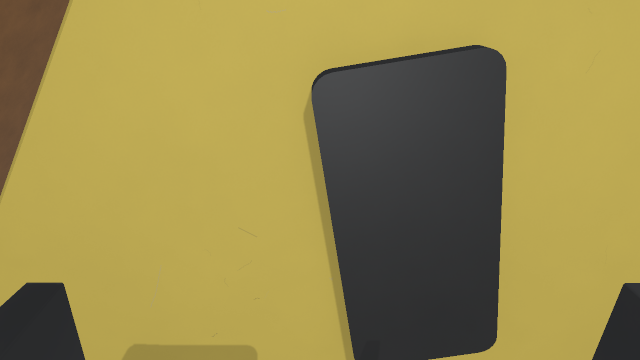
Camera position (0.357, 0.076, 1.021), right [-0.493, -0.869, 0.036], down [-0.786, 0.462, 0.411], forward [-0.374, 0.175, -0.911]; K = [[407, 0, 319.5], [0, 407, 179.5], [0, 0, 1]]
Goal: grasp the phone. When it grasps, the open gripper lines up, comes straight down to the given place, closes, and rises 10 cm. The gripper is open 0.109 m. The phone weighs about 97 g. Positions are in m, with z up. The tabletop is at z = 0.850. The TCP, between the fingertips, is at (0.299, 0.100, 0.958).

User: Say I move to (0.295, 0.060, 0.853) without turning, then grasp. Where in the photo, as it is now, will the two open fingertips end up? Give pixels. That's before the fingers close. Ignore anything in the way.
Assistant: (282, 111) and (535, 116)

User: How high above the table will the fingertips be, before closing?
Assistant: 0.003 m

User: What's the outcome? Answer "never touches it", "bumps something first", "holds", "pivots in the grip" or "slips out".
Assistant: holds

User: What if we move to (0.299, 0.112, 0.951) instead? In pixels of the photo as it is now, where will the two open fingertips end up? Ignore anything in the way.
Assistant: (48, 329) and (531, 327)

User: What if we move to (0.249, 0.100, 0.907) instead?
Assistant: (247, 313) and (543, 312)

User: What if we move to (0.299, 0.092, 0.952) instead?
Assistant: (117, 296) and (622, 296)
